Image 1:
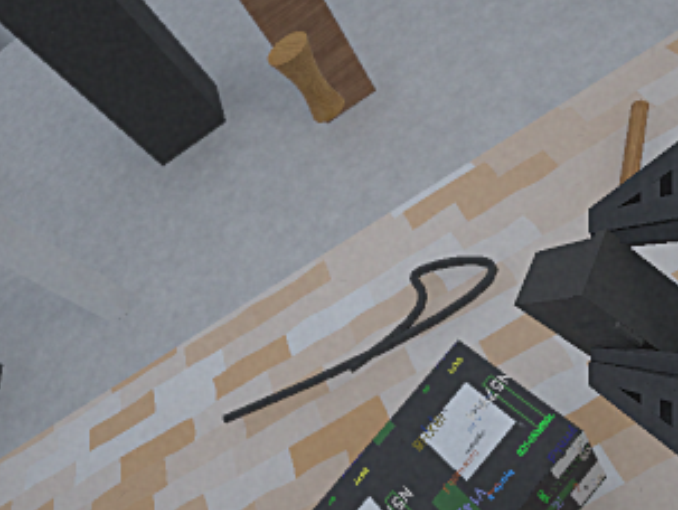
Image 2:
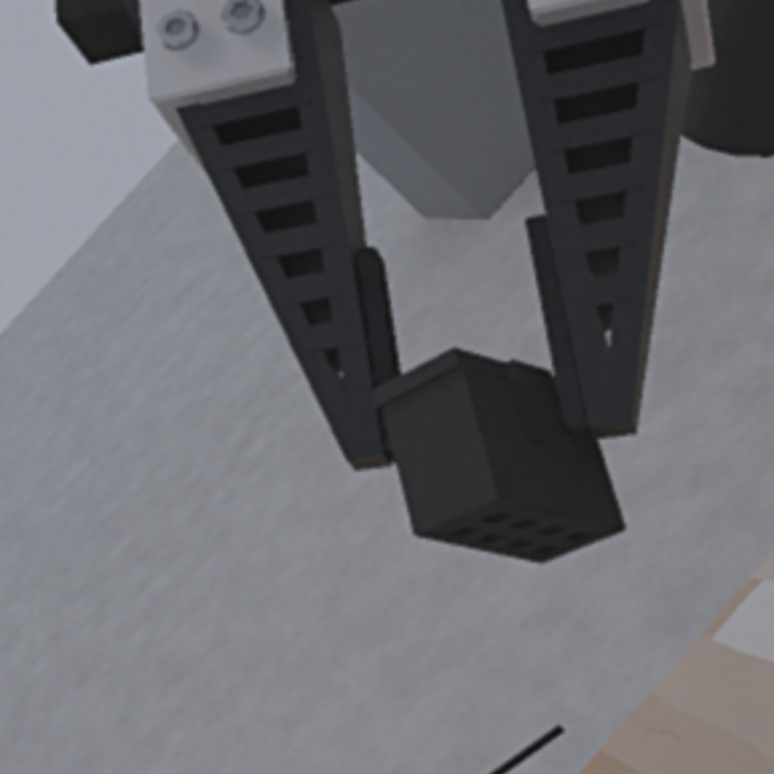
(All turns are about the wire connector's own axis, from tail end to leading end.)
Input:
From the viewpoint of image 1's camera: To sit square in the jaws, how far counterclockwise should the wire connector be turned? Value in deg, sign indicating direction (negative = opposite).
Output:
31

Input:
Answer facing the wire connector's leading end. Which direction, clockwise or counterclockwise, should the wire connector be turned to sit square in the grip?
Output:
clockwise

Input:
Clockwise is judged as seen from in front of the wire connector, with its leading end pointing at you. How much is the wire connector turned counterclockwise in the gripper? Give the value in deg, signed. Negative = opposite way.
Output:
31

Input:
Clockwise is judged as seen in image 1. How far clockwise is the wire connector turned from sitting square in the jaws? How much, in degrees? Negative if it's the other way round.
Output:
31

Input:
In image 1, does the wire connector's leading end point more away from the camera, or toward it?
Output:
away
